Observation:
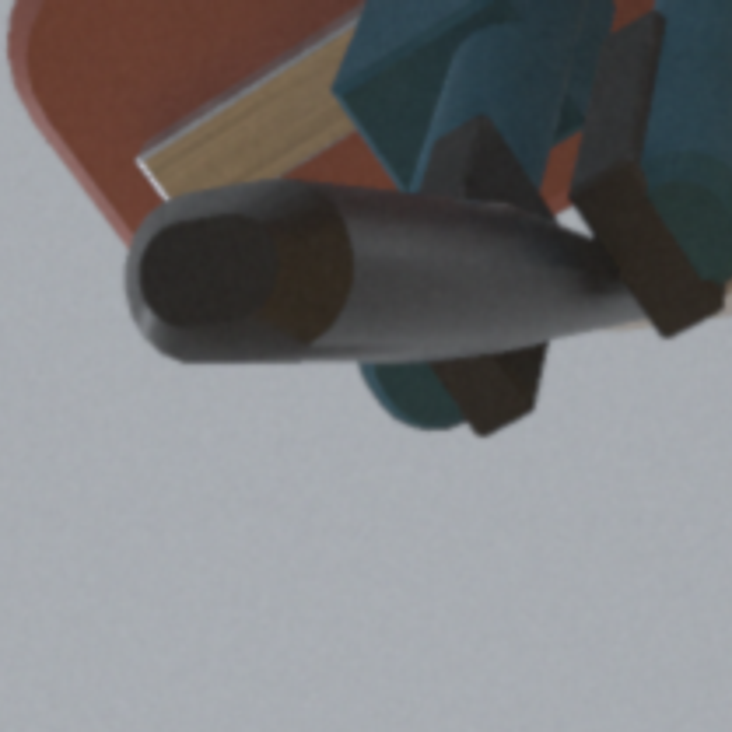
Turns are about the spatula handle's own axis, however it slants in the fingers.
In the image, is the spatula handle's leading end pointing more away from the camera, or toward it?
Toward

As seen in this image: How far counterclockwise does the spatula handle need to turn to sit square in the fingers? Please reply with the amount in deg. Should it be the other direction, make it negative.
20

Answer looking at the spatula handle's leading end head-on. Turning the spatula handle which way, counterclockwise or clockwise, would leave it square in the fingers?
Counterclockwise

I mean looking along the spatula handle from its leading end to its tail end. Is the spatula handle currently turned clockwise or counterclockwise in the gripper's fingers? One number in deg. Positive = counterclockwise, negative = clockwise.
-20

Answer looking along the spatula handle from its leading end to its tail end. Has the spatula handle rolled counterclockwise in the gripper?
No
